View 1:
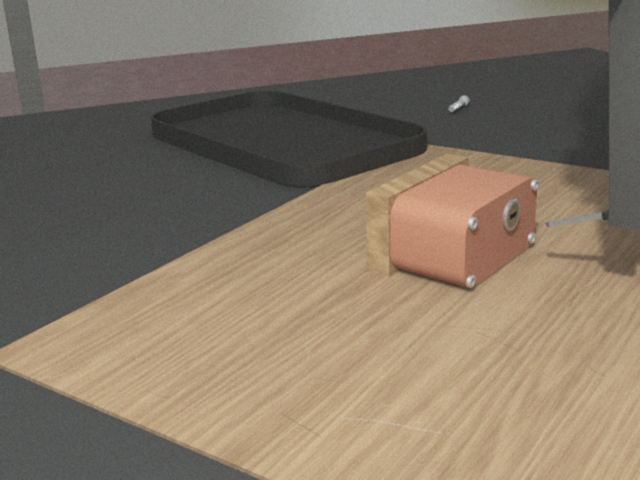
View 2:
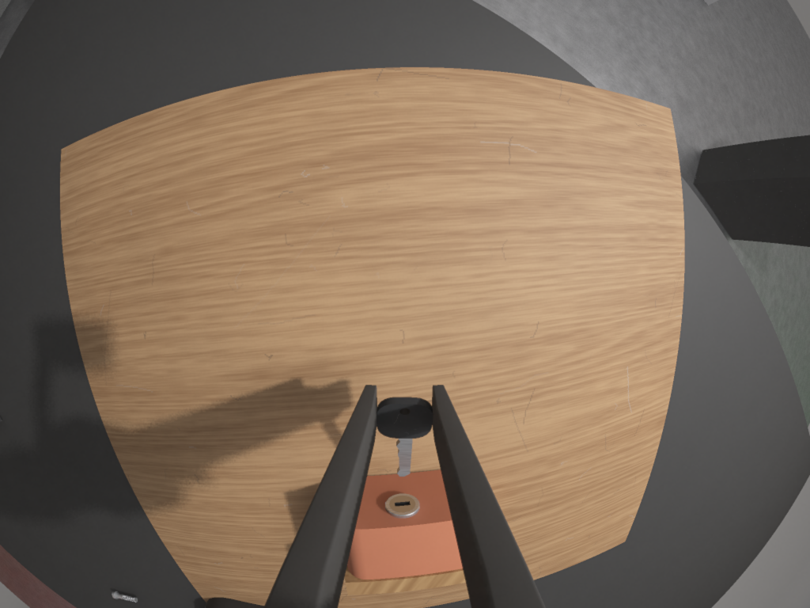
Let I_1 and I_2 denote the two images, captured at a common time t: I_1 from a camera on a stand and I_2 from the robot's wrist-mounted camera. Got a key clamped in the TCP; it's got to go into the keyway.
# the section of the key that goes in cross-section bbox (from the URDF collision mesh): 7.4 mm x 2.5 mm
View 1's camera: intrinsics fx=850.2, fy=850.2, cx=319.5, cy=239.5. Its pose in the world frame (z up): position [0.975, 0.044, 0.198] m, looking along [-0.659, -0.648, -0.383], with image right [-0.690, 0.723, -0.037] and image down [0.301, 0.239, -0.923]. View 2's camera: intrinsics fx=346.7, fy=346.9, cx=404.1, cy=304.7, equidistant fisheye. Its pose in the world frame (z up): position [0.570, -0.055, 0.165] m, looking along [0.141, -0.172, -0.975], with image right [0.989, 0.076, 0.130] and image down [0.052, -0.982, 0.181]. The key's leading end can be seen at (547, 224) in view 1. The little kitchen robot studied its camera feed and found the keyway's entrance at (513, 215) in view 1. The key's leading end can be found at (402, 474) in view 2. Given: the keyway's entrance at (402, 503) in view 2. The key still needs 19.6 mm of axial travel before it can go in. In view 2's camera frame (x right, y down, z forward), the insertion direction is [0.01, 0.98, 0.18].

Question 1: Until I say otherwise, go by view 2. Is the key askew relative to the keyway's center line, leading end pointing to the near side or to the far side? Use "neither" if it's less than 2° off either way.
far side
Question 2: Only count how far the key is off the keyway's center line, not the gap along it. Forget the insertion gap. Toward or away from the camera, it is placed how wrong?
Too far away from the camera
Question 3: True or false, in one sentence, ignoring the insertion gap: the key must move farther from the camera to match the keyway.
False, it must not move farther from the camera.
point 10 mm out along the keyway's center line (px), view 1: (530, 219)
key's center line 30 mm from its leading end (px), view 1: (600, 215)
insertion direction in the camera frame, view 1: [-0.78, -0.21, 0.59]
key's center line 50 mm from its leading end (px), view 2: (405, 408)
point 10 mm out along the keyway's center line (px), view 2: (402, 489)
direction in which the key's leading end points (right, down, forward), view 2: [-0.03, 0.85, 0.53]
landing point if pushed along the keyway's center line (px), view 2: (402, 502)
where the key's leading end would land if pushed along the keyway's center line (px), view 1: (513, 217)
